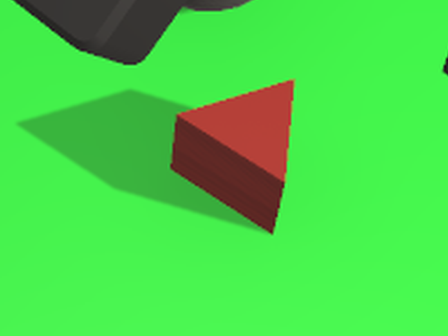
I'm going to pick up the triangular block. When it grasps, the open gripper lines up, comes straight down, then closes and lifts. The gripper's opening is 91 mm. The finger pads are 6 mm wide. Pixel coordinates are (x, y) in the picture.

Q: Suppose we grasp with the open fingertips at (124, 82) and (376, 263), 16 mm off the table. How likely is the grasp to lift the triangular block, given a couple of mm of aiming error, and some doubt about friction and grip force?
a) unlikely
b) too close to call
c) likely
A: b
